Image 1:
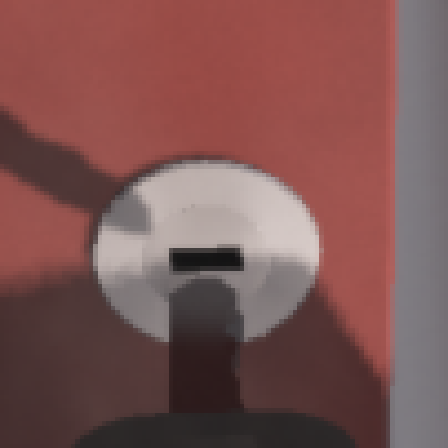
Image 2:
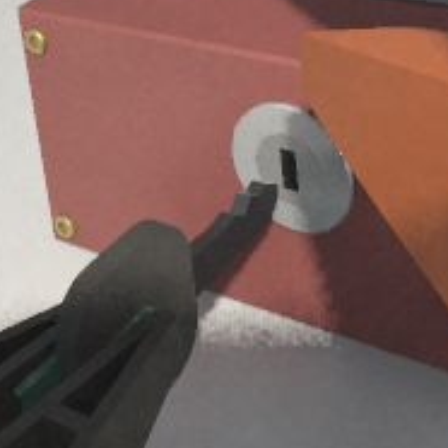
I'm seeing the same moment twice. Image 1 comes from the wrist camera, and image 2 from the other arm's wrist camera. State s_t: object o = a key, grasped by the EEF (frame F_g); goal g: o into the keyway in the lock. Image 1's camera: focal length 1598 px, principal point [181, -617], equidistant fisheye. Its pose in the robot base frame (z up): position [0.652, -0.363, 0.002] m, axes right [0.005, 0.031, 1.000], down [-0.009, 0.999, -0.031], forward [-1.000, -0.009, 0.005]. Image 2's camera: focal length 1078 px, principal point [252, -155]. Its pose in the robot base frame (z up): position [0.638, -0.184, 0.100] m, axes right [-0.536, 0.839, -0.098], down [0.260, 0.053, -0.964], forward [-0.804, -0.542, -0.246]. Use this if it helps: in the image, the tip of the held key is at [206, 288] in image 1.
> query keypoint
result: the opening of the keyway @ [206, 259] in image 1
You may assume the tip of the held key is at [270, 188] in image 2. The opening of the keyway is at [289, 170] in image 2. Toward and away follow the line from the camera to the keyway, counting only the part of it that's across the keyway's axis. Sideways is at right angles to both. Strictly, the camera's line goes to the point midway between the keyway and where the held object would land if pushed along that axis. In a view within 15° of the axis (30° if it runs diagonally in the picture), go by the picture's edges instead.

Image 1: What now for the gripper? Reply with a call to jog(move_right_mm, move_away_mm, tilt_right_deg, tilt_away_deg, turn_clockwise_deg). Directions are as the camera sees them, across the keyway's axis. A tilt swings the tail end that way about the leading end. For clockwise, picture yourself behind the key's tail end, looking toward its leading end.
jog(0.0, 0.0, 0, 0, 0)
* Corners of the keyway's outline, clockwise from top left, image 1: [169, 248], [242, 246], [243, 269], [169, 272]
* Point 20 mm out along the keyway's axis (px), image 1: [210, 364]
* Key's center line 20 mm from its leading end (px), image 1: [210, 400]
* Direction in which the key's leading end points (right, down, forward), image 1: [0.00, 0.01, 1.00]
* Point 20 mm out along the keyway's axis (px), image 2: [222, 236]
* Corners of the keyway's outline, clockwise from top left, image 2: [279, 148], [295, 151], [299, 192], [283, 188]
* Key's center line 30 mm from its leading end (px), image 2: [160, 299]
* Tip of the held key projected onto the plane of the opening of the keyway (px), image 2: [289, 170]
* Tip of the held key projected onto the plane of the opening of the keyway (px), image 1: [205, 259]
